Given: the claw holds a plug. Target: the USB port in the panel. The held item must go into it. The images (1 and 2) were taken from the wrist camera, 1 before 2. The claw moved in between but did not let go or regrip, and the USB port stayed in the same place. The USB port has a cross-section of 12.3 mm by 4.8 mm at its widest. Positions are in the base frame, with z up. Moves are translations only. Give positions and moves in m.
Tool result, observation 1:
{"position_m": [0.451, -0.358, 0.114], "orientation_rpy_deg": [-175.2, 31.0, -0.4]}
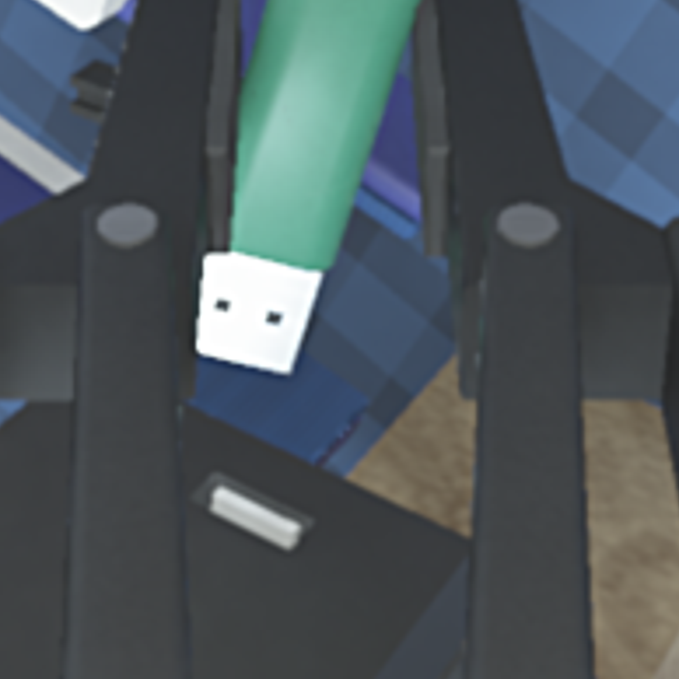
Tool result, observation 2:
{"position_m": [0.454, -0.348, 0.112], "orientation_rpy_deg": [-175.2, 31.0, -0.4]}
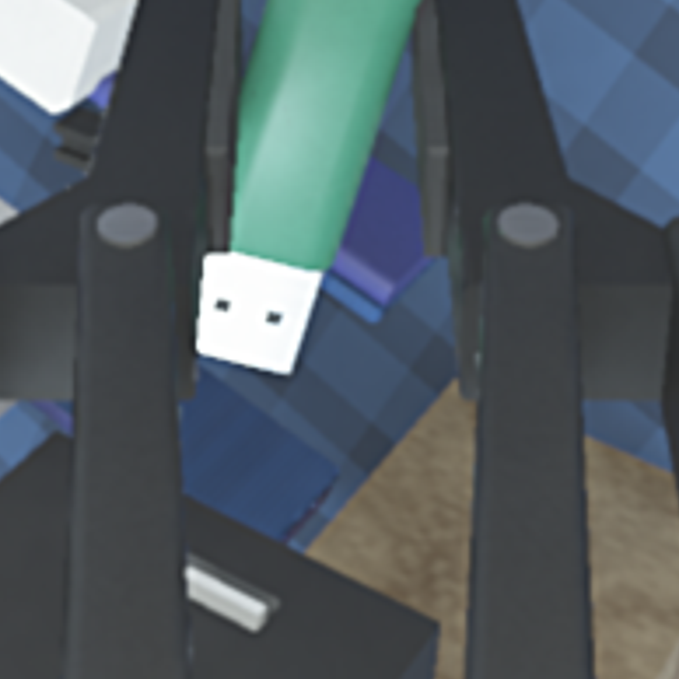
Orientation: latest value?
[-175.2, 31.0, -0.4]
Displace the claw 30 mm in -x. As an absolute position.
[0.424, -0.348, 0.112]
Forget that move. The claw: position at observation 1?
[0.451, -0.358, 0.114]
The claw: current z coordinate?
0.112
